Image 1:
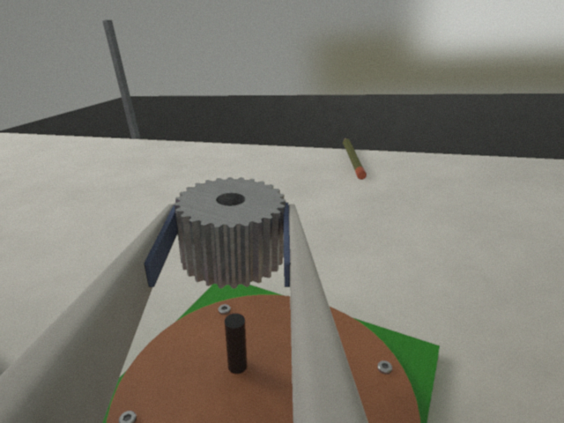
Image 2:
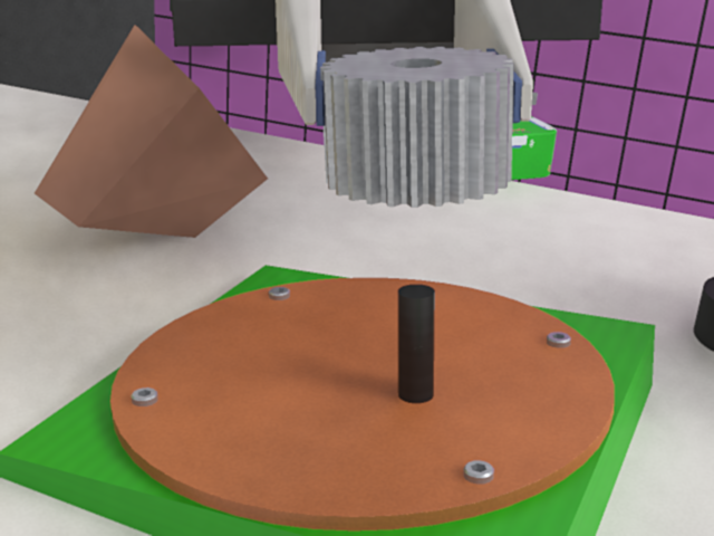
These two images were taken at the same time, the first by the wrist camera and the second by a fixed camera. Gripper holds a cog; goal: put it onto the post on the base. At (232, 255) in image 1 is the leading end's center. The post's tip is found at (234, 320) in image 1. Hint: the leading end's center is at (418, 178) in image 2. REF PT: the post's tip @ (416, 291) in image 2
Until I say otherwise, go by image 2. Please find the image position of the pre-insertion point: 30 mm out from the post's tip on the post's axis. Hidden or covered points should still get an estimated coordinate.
(416, 159)
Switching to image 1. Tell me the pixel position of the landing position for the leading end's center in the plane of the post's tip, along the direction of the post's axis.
(236, 311)
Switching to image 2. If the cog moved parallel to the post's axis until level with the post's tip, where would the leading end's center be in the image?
(417, 300)
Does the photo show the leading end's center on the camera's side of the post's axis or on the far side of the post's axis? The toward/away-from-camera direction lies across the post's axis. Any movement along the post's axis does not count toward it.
camera's side
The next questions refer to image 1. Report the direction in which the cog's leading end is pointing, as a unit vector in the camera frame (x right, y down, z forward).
[-0.03, 0.88, 0.48]
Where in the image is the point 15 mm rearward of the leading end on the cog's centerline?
(231, 221)
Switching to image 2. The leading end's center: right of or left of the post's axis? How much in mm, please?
0.3 mm right
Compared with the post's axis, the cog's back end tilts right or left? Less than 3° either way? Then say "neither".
neither
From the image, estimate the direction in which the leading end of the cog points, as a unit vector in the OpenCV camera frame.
[0.04, 0.93, 0.37]
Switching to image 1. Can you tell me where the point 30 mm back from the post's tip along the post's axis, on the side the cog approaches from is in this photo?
(230, 257)
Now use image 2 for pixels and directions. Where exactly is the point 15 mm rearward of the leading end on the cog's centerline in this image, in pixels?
(417, 106)
